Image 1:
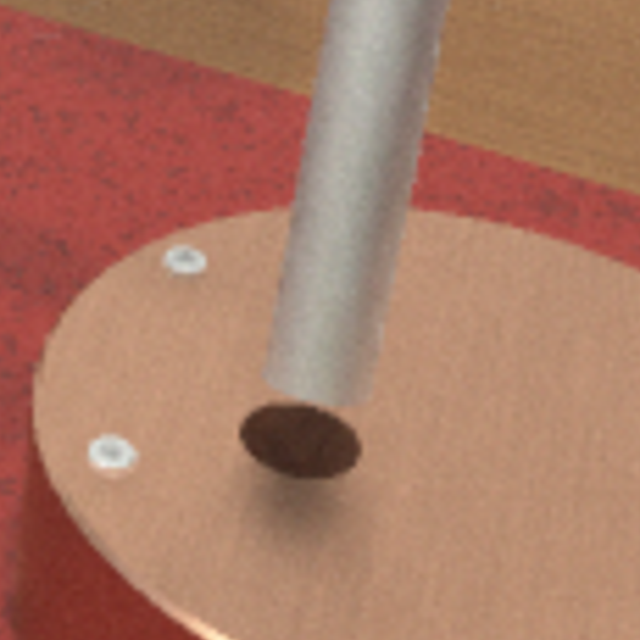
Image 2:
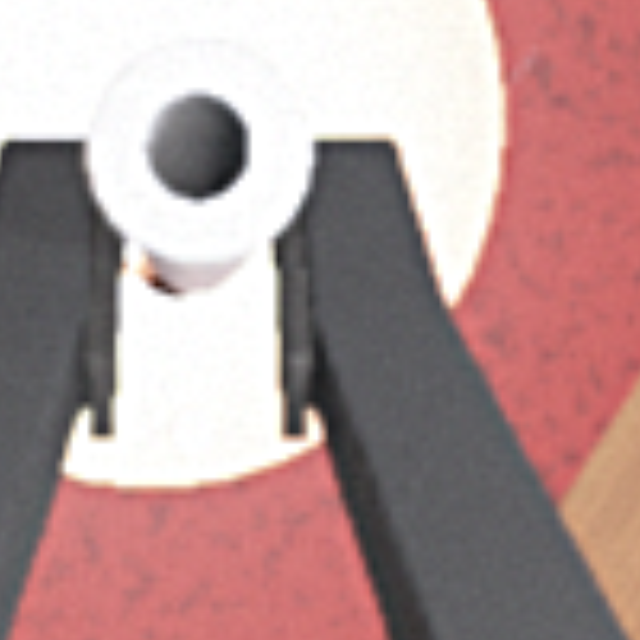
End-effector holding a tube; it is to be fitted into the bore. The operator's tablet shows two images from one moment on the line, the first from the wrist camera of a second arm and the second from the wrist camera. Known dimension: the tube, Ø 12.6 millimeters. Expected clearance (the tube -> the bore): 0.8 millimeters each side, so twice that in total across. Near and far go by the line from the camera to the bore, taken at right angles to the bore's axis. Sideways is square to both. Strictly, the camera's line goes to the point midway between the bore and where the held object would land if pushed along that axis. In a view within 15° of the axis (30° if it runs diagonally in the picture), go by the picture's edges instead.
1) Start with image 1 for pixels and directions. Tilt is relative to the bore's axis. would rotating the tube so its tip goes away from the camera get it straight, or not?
yes

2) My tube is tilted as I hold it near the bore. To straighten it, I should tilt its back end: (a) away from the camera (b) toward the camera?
b
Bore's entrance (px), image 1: (300, 440)
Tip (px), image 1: (316, 385)
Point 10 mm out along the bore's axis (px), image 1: (312, 373)
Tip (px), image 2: (198, 246)
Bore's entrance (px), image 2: (179, 245)
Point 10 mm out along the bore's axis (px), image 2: (199, 252)
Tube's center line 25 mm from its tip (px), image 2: (198, 237)
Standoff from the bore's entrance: 8.5 mm
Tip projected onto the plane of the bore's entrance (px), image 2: (181, 240)
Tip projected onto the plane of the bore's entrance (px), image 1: (306, 441)

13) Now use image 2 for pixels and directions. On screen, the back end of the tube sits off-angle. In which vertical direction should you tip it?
Down
